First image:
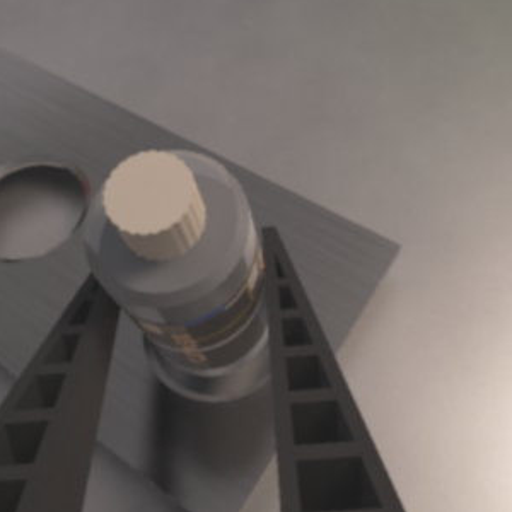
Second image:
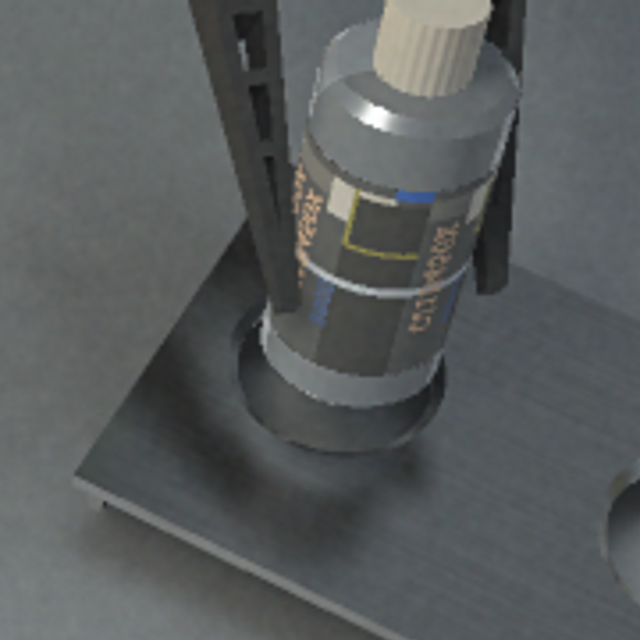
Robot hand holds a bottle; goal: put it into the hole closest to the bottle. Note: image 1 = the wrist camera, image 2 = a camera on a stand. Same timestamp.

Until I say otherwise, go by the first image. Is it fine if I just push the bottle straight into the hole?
Not yet. Tilt the bottle's rear end 4.2 deg right and 8.9 deg away from the camera, pivoting on its bottom. Then push it straight in.
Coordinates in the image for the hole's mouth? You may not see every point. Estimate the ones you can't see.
(218, 324)
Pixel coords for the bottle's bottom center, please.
(212, 313)
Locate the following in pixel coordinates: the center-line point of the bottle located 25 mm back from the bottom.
(195, 280)
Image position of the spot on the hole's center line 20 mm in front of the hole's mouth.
(208, 286)
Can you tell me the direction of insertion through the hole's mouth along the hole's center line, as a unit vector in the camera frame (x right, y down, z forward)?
[0.09, 0.66, 0.75]
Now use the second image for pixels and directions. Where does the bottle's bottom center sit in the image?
(347, 353)
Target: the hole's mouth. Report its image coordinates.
(336, 366)
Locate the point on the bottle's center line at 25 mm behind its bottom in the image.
(377, 238)
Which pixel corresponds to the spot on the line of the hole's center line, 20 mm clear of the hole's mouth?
(359, 292)
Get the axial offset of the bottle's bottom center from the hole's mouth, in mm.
5 mm
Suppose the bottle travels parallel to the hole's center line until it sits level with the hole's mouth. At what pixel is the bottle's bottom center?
(342, 369)
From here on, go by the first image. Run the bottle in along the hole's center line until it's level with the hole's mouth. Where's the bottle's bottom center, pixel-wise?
(214, 321)
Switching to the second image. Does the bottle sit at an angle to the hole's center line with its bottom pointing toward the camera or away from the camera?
toward
